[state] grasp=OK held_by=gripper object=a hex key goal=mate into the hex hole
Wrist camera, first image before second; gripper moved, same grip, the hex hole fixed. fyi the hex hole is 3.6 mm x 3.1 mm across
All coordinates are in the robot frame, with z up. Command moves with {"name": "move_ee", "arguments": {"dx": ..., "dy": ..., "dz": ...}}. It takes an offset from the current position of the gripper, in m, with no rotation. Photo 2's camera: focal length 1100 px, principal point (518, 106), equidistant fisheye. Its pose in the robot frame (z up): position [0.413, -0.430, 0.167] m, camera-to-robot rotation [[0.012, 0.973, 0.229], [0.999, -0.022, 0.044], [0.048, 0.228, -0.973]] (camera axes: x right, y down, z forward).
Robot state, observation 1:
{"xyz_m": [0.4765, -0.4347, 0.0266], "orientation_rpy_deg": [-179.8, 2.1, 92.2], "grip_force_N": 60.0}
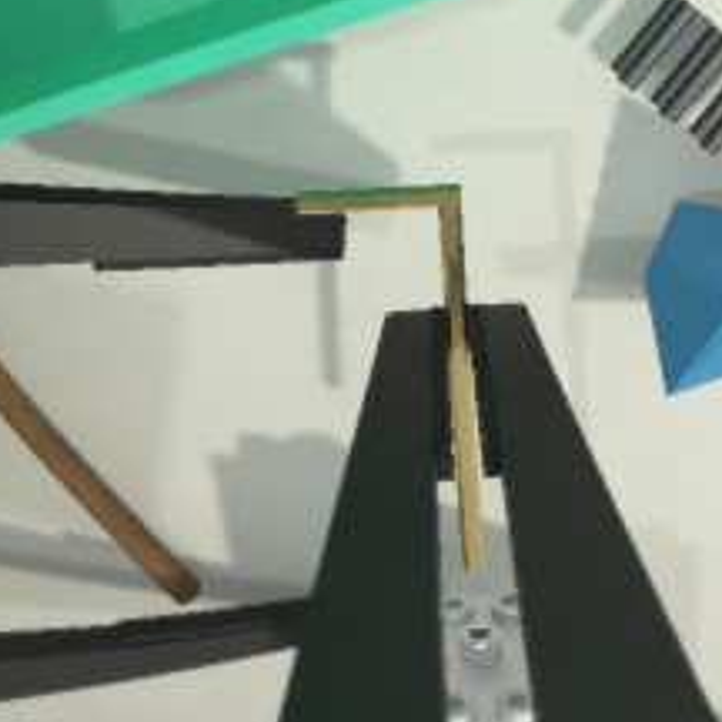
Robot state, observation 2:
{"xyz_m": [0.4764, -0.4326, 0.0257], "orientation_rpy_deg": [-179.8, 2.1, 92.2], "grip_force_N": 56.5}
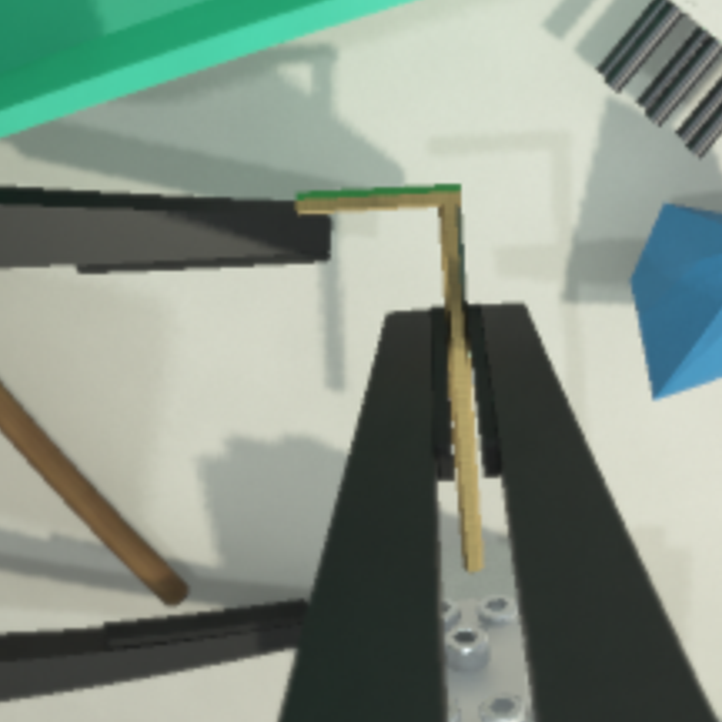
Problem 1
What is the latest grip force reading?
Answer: 56.5 N
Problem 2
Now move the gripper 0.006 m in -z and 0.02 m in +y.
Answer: {"name": "move_ee", "arguments": {"dx": 0.0000, "dy": 0.0200, "dz": -0.0060}}
